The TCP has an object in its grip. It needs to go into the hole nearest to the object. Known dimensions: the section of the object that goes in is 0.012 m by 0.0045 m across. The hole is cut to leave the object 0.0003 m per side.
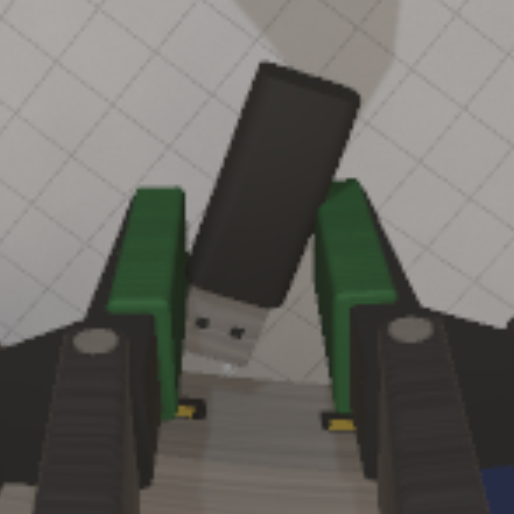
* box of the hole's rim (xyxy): [119, 391, 203, 418]
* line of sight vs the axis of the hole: 56°
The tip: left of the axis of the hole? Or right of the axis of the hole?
right
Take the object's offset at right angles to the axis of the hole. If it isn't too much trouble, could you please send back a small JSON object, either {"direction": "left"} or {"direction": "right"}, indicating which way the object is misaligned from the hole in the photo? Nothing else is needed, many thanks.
{"direction": "right"}
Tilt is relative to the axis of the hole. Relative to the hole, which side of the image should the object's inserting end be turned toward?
Right
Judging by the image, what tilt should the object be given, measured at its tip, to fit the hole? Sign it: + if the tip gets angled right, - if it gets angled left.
12°
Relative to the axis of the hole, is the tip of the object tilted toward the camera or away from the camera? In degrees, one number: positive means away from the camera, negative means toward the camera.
-1
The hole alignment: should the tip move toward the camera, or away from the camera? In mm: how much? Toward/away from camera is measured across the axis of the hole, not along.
3.0 mm toward
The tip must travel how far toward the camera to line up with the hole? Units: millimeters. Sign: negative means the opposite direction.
3.0
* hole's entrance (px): (161, 405)
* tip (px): (207, 351)
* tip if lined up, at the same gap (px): (168, 356)
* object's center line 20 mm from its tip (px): (251, 240)
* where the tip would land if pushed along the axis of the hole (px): (200, 399)
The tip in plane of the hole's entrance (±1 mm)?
no
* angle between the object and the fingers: 91°
